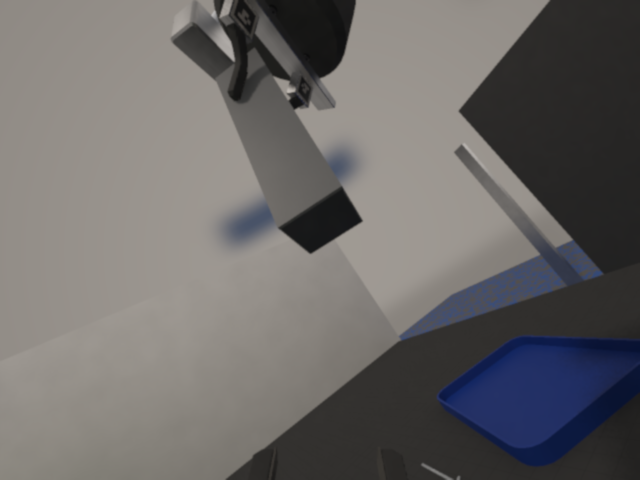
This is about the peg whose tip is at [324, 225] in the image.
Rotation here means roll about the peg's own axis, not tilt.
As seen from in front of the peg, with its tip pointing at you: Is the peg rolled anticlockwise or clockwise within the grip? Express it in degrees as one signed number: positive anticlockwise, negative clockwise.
-10
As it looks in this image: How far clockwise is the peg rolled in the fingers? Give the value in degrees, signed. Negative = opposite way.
10
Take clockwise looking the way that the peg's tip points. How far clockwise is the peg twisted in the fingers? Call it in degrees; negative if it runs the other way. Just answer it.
-10
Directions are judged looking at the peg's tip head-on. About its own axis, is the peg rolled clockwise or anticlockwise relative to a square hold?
Clockwise
